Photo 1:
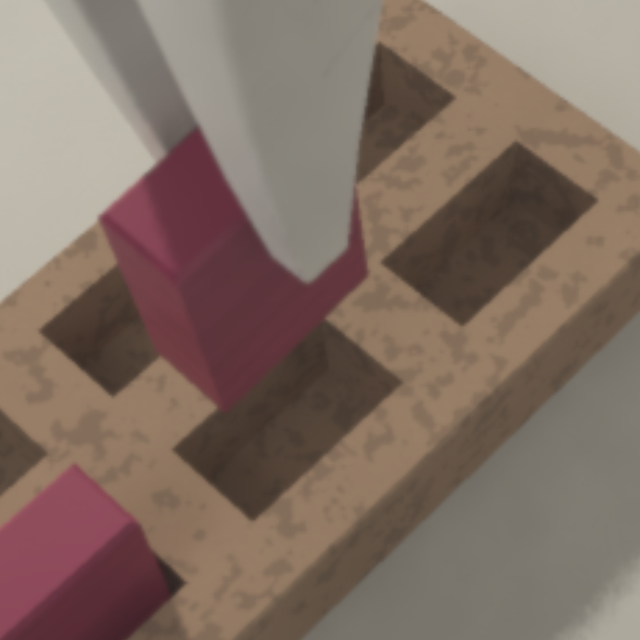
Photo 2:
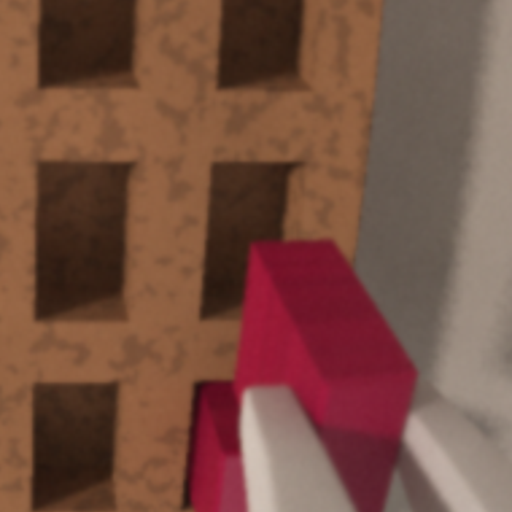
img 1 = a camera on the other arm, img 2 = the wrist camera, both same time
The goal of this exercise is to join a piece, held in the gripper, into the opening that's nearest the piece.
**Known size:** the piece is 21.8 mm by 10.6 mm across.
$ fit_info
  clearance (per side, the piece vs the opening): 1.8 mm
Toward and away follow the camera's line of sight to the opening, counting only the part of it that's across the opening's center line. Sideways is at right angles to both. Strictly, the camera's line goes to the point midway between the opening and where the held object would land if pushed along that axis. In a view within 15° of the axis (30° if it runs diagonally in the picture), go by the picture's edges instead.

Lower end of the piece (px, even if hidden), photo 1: (263, 316)
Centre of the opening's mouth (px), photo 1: (287, 415)
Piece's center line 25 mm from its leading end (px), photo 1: (230, 197)
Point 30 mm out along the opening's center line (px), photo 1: (258, 276)
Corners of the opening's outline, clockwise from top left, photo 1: (170, 449), (320, 315), (403, 382), (252, 522)
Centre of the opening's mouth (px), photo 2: (252, 243)
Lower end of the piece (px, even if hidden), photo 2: (280, 312)
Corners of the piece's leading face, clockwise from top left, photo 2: (254, 243), (325, 240), (303, 375), (237, 380)
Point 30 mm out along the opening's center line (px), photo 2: (300, 345)
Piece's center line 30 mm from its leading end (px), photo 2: (354, 462)
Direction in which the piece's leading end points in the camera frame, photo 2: [-0.08, -0.38, 0.92]
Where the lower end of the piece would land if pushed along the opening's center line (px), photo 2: (248, 243)
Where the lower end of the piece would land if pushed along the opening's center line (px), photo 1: (284, 412)
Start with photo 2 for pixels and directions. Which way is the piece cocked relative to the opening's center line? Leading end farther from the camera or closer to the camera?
Closer
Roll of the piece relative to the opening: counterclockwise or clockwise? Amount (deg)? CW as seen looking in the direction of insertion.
0°
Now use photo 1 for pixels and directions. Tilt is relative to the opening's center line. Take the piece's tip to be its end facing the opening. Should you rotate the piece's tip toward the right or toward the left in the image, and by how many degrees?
Toward the left, 2°
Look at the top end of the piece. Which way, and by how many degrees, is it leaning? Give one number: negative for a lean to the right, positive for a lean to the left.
+2°
